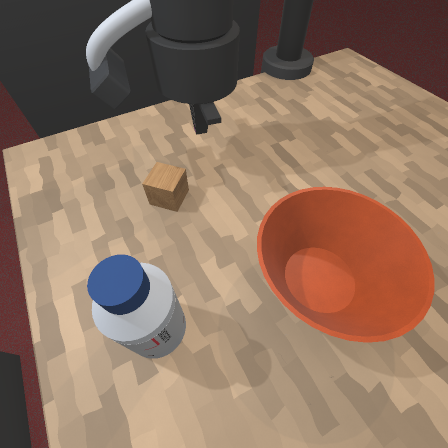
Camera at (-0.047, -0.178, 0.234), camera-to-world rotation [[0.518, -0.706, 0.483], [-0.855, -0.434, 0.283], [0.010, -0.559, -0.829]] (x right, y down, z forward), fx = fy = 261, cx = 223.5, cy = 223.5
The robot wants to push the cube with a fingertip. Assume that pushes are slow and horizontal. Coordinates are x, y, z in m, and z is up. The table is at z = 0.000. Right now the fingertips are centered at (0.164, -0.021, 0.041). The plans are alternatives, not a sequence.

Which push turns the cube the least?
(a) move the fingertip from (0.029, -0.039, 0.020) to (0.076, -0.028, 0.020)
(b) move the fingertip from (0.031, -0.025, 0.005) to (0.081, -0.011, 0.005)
(a)

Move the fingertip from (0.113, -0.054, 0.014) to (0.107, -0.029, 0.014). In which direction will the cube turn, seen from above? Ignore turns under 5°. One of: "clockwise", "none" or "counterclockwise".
counterclockwise

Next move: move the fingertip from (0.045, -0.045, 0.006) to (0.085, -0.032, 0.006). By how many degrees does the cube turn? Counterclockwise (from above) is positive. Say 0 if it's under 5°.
35

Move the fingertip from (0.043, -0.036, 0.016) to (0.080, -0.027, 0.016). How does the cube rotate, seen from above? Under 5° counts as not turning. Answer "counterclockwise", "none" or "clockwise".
none

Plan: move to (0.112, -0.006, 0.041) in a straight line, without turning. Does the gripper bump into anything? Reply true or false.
false

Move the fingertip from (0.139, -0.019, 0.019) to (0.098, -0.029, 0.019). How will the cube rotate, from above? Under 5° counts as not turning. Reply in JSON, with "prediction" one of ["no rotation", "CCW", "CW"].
{"prediction": "CW"}

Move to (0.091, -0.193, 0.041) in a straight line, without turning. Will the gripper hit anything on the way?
Yes

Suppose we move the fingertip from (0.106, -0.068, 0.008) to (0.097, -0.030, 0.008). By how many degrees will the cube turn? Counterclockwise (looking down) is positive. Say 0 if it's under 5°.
35

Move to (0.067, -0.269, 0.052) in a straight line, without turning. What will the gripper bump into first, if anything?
The bowl

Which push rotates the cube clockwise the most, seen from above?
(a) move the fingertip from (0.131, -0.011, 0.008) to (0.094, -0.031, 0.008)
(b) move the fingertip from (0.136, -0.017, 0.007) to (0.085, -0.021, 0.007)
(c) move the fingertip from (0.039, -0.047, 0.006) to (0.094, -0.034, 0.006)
(a)

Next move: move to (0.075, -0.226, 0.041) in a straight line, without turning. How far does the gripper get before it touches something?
About 0.127 m
